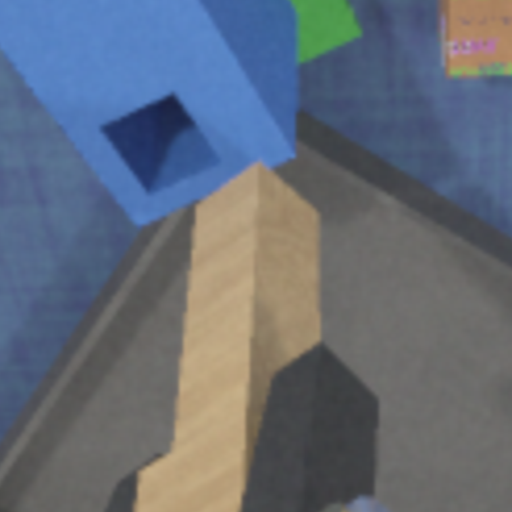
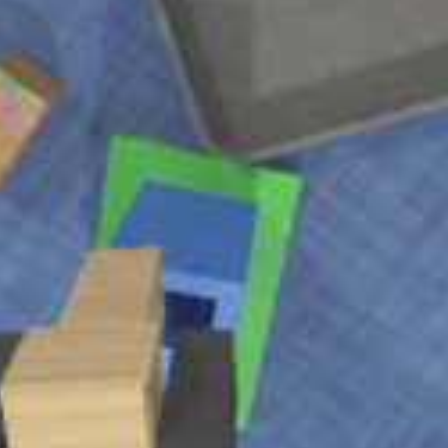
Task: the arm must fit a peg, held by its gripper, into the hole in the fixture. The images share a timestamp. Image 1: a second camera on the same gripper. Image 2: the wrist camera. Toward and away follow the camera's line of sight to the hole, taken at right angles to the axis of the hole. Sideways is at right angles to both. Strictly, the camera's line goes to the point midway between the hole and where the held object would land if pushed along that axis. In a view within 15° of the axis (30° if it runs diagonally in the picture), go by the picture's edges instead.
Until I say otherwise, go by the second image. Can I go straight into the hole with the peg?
No. Swing the peg's tail end 3° left and 7° away from the camera, pivoting on its tip. Roll it 14° clockwise, as seen from its tail end. Shift the peg 14.0 mm right and 10.5 mm away from the camera. Then guide it straight in.
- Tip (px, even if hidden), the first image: (258, 205)
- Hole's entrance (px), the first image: (161, 145)
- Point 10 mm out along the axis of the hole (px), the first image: (156, 175)
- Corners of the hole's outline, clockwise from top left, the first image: (98, 127), (174, 91), (222, 162), (149, 195)
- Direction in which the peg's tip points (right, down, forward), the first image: [-0.10, -0.77, 0.63]
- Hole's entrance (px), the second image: (180, 321)
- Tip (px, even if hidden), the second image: (128, 279)
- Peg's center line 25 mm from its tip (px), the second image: (118, 316)
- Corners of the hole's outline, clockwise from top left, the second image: (153, 286), (217, 299), (206, 355), (144, 343)
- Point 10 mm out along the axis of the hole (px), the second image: (175, 339)
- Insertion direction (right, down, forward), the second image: [-0.02, -0.45, 0.89]
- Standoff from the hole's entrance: 10.5 mm
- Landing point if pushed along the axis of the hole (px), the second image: (135, 262)
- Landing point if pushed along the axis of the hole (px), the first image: (260, 174)
